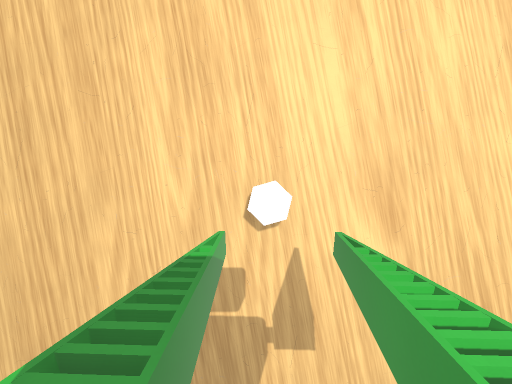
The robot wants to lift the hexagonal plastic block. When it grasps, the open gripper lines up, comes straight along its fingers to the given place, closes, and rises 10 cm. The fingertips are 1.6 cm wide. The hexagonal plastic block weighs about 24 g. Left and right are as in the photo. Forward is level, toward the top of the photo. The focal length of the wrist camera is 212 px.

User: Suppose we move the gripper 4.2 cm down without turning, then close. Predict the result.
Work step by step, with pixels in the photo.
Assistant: Open fingertips: (234, 230) and (316, 231)
Their height above the table: 3.1 cm
Way in: clear.
Between the pads: nothing. They close 0.5 cm short of it.
Answer: The fingers miss it, and close on air.

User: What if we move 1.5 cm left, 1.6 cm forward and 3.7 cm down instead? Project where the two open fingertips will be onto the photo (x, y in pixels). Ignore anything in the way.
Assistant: (214, 211) and (298, 212)

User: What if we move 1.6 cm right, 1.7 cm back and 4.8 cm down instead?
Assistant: (254, 249) and (334, 250)
